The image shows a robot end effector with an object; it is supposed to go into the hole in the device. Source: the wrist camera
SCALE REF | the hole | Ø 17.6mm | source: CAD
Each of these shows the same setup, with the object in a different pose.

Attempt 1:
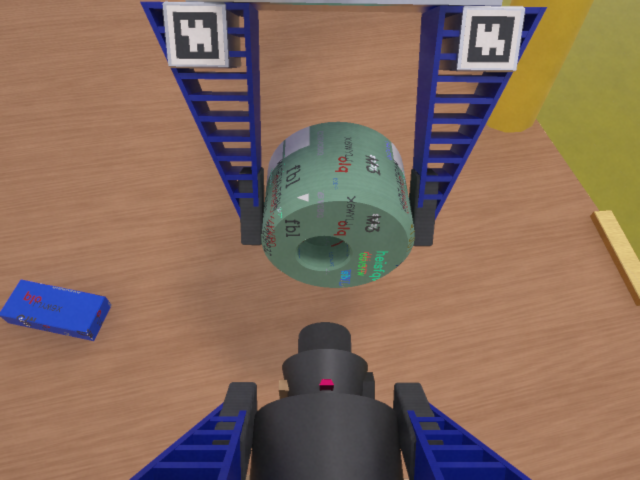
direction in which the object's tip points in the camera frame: [0.00, -0.77, 0.63]
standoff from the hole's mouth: 30 mm

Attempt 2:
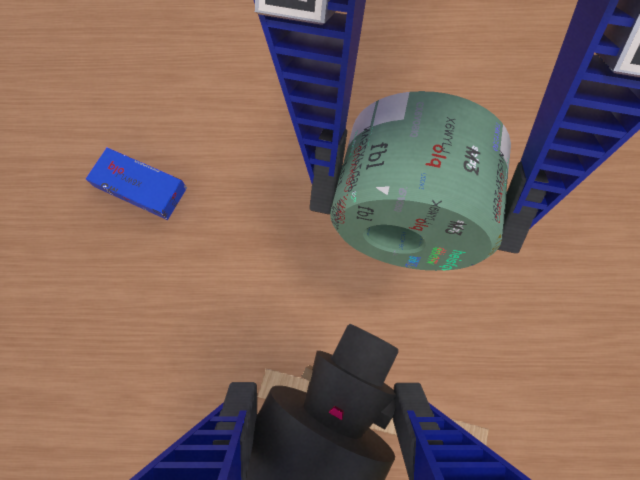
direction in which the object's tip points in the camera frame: [0.45, -0.89, 0.08]
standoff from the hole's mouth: 32 mm

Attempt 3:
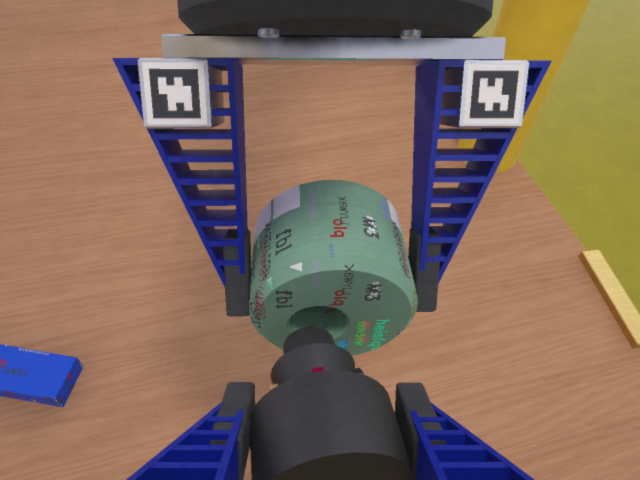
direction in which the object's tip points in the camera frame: [-0.15, -0.59, 0.79]
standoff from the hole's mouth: 4 mm

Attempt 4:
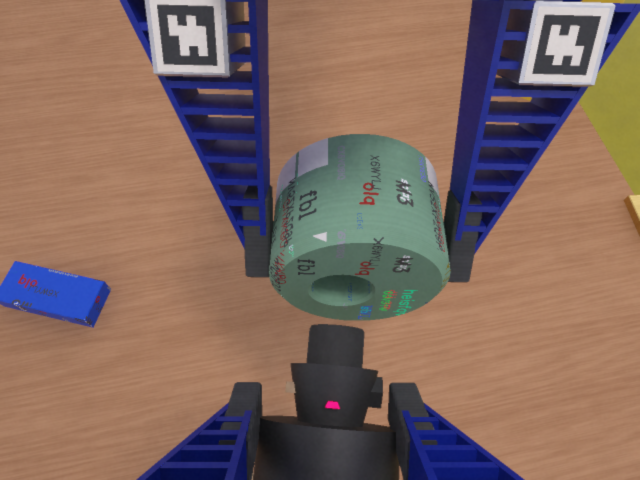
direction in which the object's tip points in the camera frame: [0.09, -0.95, 0.29]
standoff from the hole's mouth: 10 mm
